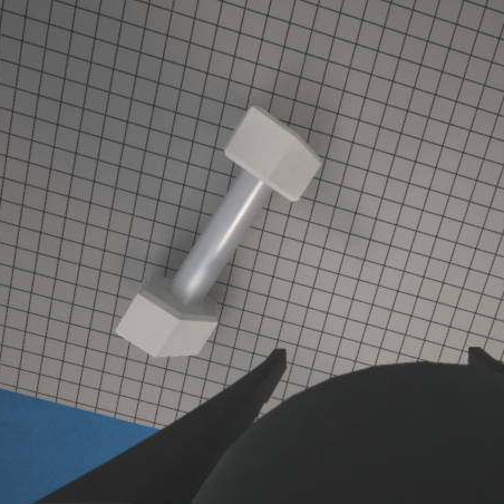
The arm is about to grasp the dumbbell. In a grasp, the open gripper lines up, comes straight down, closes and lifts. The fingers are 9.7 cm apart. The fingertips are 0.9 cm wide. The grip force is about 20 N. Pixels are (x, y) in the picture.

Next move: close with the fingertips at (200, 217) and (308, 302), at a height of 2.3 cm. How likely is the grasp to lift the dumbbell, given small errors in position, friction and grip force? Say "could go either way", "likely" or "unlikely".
likely
